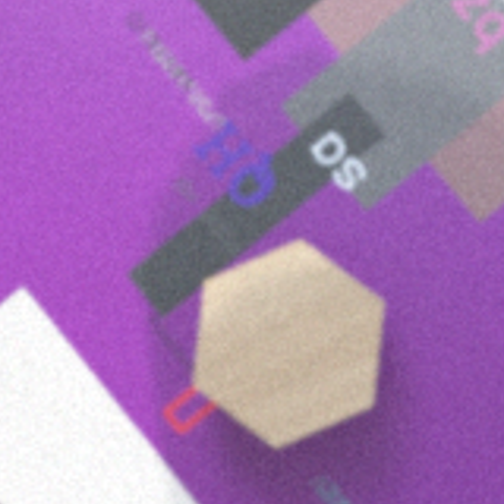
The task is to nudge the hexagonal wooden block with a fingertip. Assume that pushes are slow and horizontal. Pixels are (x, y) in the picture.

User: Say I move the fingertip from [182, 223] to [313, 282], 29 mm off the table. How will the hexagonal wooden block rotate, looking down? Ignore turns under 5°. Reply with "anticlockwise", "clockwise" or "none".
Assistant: clockwise
